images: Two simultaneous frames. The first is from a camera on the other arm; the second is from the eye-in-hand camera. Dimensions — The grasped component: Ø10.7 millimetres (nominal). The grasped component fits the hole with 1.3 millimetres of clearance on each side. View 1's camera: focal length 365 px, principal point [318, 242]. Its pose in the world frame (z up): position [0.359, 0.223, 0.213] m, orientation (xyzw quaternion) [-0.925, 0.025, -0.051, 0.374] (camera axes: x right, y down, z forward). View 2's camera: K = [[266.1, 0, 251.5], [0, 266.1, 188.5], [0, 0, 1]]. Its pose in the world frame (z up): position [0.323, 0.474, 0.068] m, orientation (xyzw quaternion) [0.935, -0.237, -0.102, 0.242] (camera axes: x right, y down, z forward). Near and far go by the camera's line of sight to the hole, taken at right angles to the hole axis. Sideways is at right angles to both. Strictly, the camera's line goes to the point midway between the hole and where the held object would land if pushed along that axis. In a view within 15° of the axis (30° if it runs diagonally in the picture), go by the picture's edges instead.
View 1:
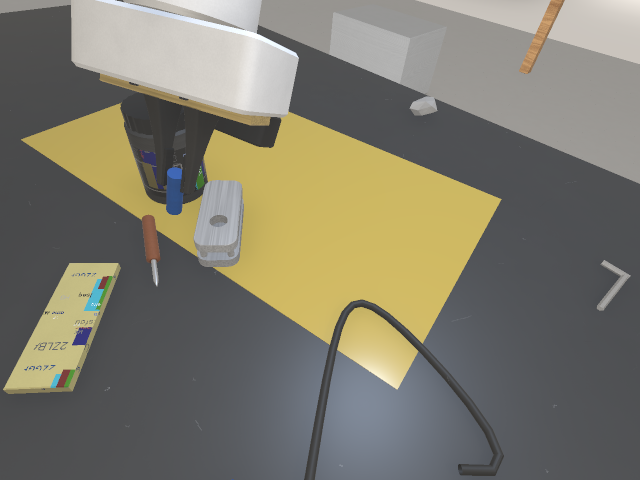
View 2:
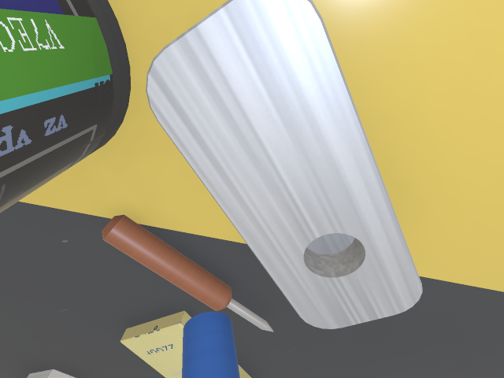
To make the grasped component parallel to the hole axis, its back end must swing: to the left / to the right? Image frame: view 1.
Left
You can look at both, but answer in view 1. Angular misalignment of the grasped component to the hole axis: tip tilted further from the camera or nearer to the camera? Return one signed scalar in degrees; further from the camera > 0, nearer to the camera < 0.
11
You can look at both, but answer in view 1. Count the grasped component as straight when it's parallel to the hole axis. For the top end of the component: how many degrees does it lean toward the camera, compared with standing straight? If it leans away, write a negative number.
+11°
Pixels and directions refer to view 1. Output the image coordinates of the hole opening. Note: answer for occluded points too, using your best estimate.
[218, 220]
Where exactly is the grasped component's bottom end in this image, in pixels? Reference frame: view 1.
[174, 209]
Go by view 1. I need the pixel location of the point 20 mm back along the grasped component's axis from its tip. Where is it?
[175, 190]
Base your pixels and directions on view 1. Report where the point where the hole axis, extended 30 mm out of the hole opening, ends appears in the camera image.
[213, 188]
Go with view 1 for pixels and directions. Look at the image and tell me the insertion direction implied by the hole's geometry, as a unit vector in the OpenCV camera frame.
[-0.08, 0.70, 0.71]
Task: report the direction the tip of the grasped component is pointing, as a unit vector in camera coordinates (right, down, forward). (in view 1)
[-0.33, 0.59, 0.74]
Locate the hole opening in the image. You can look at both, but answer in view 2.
[334, 256]
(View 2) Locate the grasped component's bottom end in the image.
[208, 327]
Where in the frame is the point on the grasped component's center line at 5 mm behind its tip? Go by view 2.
[209, 350]
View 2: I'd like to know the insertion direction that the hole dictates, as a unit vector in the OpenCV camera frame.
[0.08, -0.50, 0.86]
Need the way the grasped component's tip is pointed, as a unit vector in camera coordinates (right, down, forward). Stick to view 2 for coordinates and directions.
[-0.20, -0.48, 0.86]
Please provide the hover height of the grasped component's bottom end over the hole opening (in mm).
9.8
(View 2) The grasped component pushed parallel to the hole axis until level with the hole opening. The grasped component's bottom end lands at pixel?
[216, 291]
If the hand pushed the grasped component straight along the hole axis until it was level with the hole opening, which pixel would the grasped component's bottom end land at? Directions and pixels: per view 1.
[176, 219]
